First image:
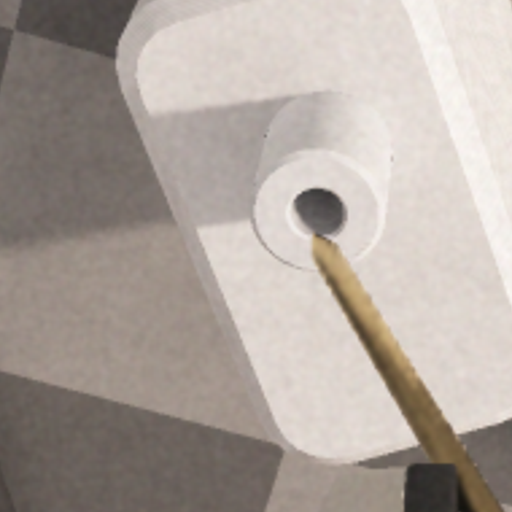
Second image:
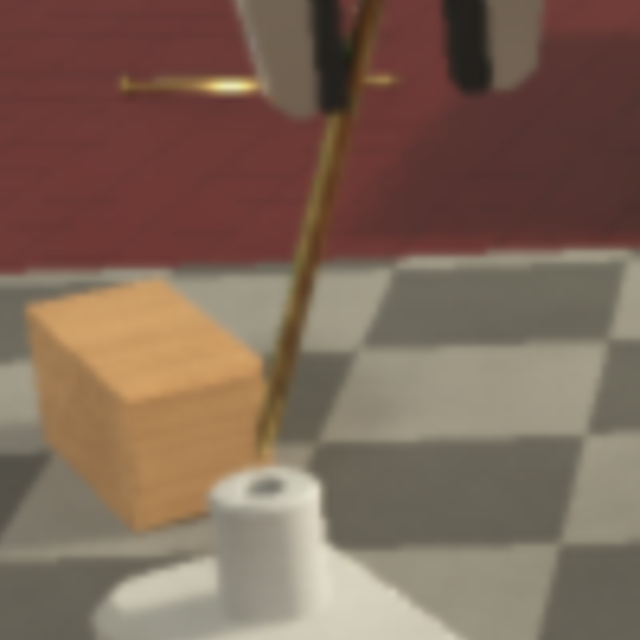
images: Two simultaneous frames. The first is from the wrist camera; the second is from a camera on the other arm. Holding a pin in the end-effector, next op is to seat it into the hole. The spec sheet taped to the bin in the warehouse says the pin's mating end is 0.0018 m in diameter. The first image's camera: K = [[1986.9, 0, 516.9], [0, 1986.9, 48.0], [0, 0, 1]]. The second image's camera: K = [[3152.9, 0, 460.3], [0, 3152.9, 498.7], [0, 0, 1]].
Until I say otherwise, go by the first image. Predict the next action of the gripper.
Tilt the pin's rear end 19° to the left and 5° away from the viewer, pivoting on its tip. Then slide it straight in.
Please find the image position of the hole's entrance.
(316, 214)
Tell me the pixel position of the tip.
(314, 234)
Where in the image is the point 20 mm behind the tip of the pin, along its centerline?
(410, 394)
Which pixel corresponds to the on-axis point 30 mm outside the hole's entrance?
(264, 491)
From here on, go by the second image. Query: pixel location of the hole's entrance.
(262, 487)
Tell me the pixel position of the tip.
(259, 461)
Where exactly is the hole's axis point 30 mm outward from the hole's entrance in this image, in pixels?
(217, 107)
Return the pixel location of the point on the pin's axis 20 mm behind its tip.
(320, 212)
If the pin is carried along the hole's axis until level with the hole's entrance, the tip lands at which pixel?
(263, 488)
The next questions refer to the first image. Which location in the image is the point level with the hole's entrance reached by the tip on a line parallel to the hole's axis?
(317, 218)
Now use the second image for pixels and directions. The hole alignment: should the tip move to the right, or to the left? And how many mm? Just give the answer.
0.0 mm
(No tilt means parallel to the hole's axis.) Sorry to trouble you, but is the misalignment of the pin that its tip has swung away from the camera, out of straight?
No
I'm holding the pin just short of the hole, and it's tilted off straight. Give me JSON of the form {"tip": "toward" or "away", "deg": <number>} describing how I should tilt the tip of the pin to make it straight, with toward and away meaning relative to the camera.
{"tip": "away", "deg": 2}
